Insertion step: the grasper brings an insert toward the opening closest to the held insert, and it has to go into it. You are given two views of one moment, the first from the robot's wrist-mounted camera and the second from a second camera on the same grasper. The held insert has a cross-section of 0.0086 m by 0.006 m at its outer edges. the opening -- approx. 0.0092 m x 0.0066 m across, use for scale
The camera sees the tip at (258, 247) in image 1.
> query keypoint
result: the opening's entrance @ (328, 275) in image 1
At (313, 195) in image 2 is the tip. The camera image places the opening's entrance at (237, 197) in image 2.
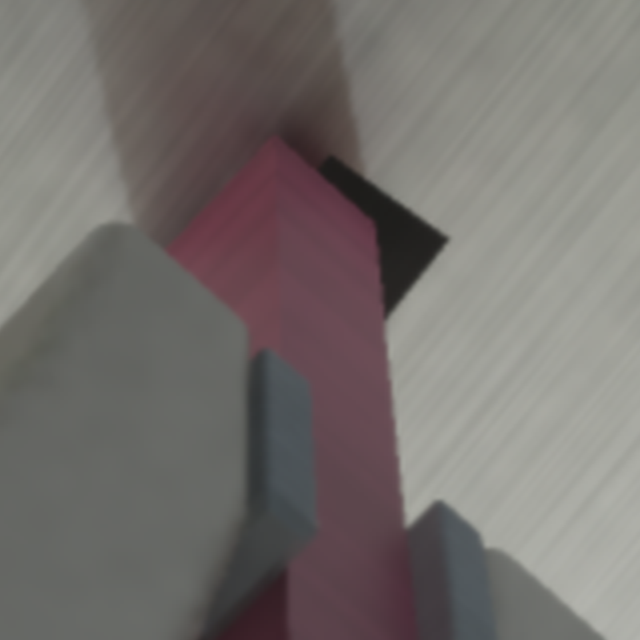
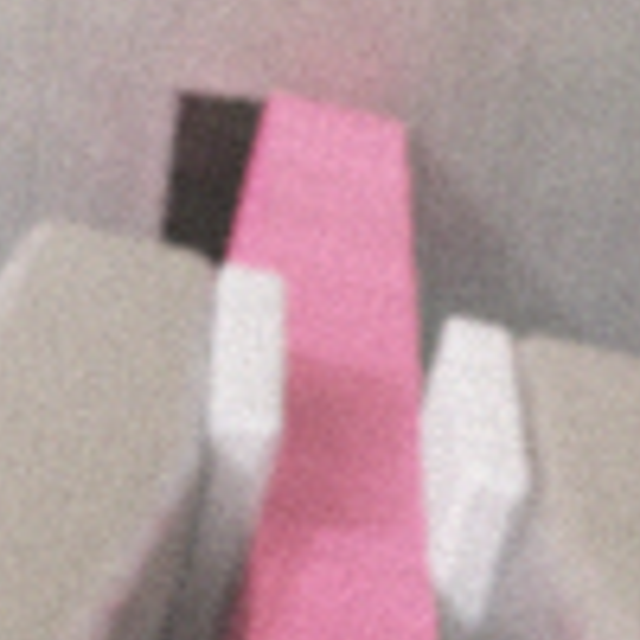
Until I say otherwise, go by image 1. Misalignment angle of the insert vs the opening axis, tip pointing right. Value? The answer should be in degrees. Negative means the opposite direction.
-2.0
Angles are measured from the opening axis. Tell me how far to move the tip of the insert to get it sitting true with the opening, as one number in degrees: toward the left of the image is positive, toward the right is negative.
-2.0°
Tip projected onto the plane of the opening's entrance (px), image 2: (313, 193)
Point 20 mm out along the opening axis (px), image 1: (318, 449)
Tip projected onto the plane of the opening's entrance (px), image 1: (258, 243)
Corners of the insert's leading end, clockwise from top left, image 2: (272, 90), (401, 121), (354, 298), (226, 267)
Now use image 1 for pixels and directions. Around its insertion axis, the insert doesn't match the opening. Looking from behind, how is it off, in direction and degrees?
Clockwise by 6.6°
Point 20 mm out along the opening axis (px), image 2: (232, 310)
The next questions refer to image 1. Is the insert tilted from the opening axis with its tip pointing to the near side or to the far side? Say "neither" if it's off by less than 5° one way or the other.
neither
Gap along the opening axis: 0.5 mm
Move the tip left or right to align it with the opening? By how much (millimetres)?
3.2 mm right
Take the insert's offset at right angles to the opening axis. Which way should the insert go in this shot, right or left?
It should go right.
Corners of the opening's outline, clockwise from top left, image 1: (330, 153), (451, 238), (327, 395), (207, 312)
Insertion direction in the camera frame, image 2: [-0.01, -0.32, 0.95]
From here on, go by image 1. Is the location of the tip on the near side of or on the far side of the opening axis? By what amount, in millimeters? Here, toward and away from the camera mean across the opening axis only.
1.2 mm to the near side
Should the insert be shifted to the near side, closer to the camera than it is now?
No
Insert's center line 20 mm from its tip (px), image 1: (260, 391)
